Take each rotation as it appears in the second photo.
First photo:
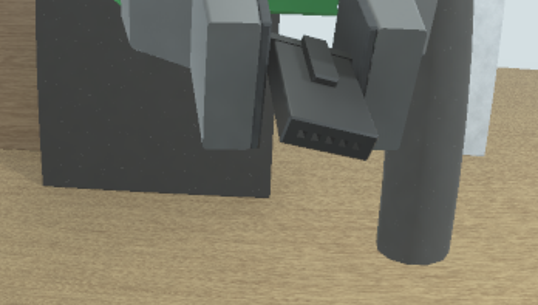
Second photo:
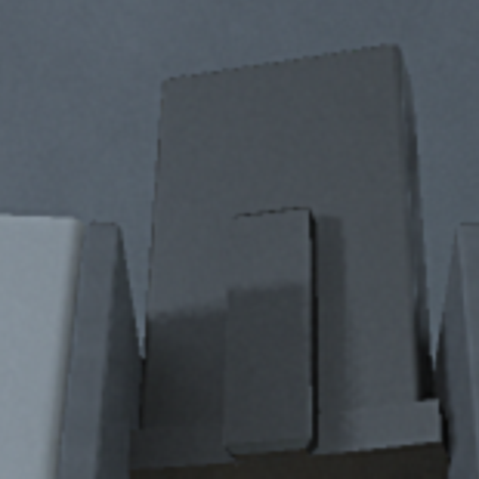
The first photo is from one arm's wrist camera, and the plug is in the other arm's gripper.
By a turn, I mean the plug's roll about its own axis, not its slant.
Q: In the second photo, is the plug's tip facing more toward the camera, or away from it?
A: away
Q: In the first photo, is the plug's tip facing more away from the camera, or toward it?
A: toward
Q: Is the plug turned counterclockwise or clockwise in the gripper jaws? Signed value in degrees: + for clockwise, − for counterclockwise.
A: -14.0
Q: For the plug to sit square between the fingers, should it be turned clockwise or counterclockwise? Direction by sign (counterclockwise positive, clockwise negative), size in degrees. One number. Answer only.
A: -14.0
